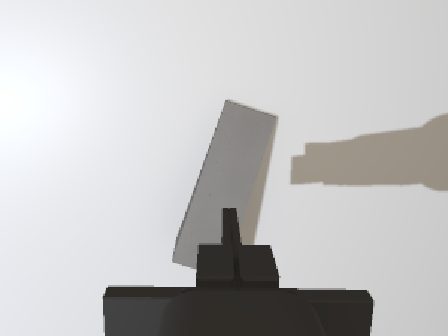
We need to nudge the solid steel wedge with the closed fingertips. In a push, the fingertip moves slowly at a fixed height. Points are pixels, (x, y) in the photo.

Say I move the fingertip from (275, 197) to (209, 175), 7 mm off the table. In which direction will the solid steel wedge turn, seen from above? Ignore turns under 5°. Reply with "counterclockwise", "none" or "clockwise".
counterclockwise
